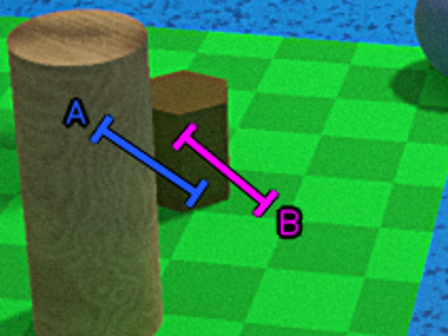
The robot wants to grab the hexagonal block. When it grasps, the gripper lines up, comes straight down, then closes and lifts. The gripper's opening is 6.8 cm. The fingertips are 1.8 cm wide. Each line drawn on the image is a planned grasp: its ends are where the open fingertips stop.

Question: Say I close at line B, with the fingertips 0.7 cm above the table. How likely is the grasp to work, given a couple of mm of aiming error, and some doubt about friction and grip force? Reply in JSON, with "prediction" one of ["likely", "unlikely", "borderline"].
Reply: {"prediction": "likely"}
